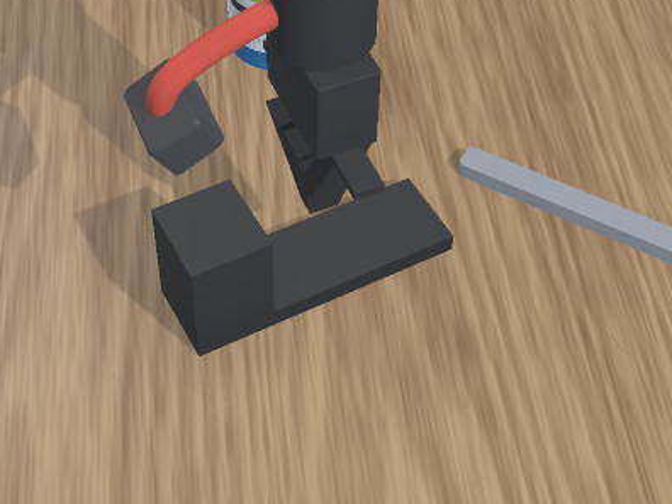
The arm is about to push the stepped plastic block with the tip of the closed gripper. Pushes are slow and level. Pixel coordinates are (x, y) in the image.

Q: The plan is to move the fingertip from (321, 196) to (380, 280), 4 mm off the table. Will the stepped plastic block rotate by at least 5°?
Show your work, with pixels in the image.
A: In the image, it goes mostly down.
The center of mass is at (254, 262). Projected to the push's height, it's at (255, 287).
The push's line passes right of the center of mass.
Pushing down, right of the center of mass, turns it clockwise.
Answer: Yes
